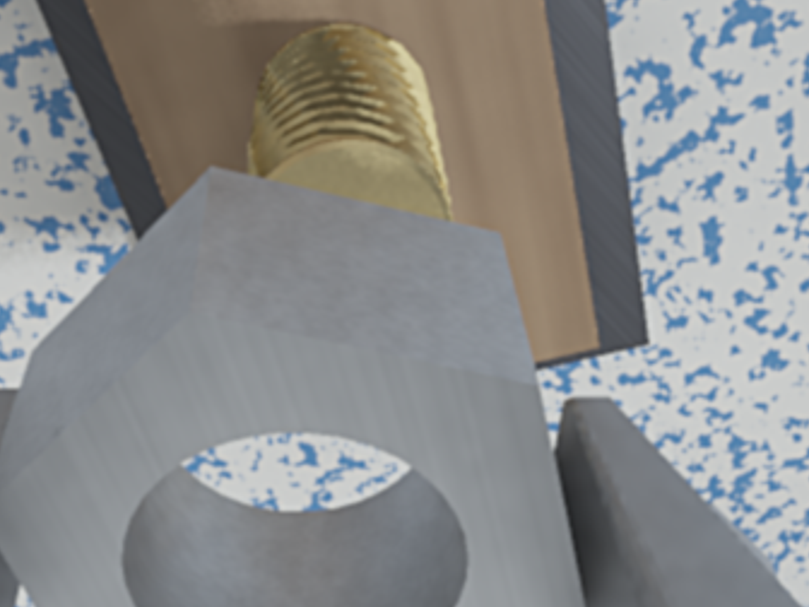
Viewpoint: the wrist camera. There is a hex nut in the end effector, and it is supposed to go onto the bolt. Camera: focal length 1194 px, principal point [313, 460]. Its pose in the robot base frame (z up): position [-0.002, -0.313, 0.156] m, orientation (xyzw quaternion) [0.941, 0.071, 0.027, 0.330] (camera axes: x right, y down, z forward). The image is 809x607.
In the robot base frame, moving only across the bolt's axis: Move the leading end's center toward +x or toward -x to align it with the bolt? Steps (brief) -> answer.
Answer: Move to the right ≈ 4.4 mm, along [0.98, 0.18, 0.00]
Move further from the camera ≈ 4.4 mm, along [0.18, -0.98, 0.00]
x: 4.4 × 0.98 + 4.4 × 0.18 = 5.1 mm
=> +x
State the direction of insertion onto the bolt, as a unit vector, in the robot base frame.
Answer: [0.00, 0.00, -1.00]
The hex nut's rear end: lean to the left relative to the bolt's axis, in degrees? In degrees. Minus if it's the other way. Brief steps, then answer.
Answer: Leading end at [297, 401]
10 mm back along its center line: [296, 494]
If it were straight, that would be at [296, 494]
The difference has a component of 0.4 px to the left
At about 15.73 px/mm, that's 0.4 / 15.73 = 0.0 mm
Its rear end leans asin(0.0 / 10) = 0° that way
=> 0
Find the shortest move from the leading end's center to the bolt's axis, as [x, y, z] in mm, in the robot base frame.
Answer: [5.1, -3.5, 0.0]
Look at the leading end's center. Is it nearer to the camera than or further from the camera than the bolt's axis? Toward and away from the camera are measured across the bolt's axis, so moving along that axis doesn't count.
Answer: Nearer
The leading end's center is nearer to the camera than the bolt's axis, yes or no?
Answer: Yes
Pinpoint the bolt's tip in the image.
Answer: [348, 240]
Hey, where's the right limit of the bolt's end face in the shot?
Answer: [445, 237]
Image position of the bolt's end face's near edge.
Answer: [347, 148]
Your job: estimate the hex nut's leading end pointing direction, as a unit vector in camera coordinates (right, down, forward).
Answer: [0.00, -0.62, 0.78]
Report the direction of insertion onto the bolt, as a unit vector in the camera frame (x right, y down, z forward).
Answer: [0.00, -0.63, 0.78]
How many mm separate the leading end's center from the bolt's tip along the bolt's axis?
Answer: 31.4 mm
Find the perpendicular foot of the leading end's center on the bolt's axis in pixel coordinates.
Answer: [360, 449]
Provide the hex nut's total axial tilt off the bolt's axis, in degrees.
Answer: 0
